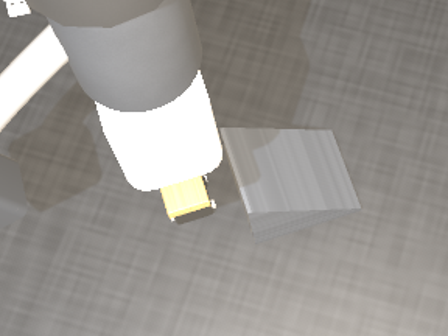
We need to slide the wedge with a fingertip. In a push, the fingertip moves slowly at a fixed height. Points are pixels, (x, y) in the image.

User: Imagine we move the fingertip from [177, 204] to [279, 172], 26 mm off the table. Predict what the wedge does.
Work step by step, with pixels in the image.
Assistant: In the image, it goes mostly right.
The center of mass is at [277, 180]. Projected to the push's height, it's at [276, 172].
The push's line passes through the center of mass.
Pushing right, through the center of mass, slides it with almost no turn.
Answer: It slides along with almost no turn.
